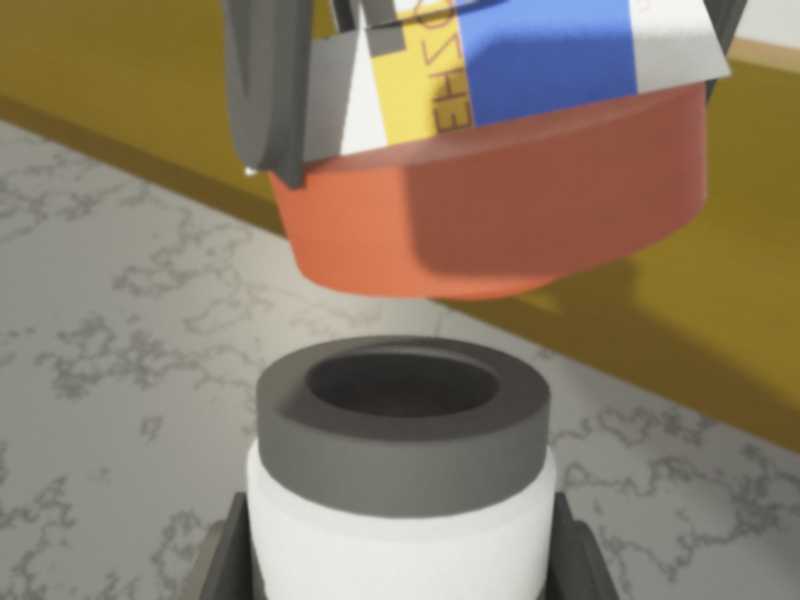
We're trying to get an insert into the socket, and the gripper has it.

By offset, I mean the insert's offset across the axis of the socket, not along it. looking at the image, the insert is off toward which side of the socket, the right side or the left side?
the right side
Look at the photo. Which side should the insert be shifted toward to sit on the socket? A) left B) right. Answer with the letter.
A
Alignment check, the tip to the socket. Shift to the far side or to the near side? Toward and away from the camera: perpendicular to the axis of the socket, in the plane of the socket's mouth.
Near side
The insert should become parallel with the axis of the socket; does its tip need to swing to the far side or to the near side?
Near side
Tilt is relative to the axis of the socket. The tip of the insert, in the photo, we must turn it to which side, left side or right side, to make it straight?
left
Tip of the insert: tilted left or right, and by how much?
Right by 12°
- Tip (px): (495, 265)
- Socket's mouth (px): (403, 376)
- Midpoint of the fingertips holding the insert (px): (469, 166)
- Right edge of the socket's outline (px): (499, 381)
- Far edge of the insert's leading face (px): (488, 240)
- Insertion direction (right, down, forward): [-0.02, 0.97, 0.23]
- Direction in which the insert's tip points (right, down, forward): [0.21, 0.90, 0.39]
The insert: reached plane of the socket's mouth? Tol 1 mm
No
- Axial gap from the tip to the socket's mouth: 0.0148 m
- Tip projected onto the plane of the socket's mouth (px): (489, 356)
